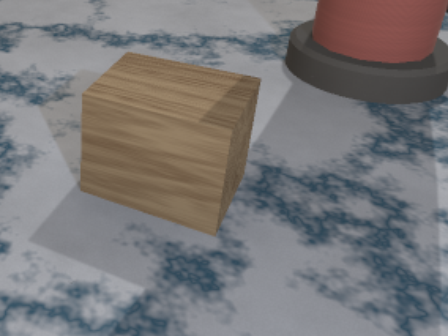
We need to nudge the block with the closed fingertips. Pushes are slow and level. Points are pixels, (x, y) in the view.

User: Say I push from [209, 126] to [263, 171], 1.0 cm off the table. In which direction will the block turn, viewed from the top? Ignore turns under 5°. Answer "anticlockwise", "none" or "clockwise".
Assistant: clockwise
